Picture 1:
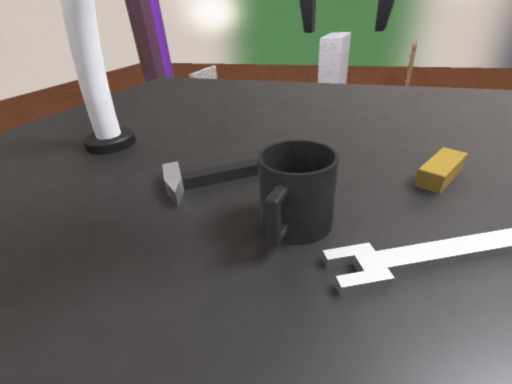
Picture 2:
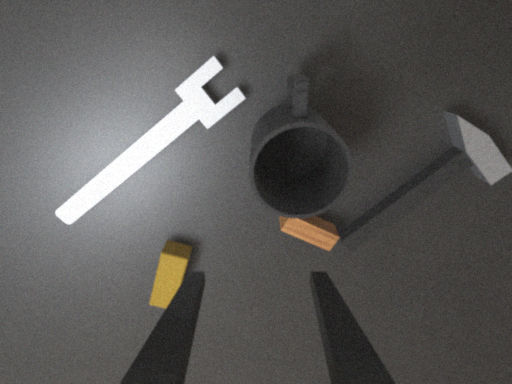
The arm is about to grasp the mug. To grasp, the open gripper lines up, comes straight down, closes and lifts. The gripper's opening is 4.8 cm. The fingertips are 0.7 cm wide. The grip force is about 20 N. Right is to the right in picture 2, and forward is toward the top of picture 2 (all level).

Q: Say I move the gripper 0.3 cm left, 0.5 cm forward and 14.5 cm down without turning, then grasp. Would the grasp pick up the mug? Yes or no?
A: Yes

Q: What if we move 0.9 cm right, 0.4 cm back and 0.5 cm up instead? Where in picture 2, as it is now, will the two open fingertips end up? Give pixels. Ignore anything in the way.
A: (224, 290) and (331, 290)

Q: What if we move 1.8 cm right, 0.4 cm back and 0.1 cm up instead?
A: (243, 285) and (348, 285)

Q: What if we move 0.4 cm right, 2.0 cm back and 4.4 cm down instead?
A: (225, 253) and (303, 253)

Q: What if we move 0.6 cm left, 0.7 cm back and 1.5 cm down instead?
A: (198, 266) and (293, 266)
